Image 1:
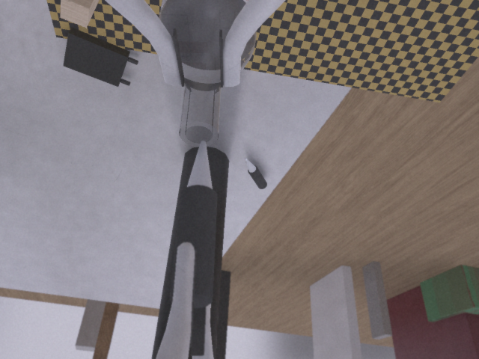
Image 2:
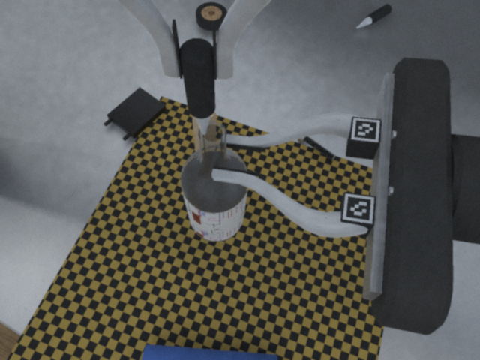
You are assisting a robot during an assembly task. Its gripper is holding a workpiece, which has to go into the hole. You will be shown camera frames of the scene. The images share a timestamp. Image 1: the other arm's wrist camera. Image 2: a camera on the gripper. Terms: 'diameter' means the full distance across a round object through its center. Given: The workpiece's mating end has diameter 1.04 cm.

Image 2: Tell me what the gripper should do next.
Shift the workpiece 5 mm to the right. Then push it straight in.
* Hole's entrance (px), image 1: (198, 134)
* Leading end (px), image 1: (203, 142)
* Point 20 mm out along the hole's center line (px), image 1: (195, 175)
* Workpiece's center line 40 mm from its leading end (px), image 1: (196, 229)
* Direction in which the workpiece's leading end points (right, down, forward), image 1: [0.01, -0.83, 0.55]
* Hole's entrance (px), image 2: (212, 133)
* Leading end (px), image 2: (204, 133)
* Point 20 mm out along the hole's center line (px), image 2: (211, 113)
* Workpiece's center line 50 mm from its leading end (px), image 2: (198, 75)
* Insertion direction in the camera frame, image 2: [-0.04, 0.40, 0.91]
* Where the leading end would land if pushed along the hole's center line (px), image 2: (204, 133)
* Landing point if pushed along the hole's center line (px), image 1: (203, 141)

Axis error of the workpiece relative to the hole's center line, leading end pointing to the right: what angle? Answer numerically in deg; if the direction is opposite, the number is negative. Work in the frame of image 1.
0
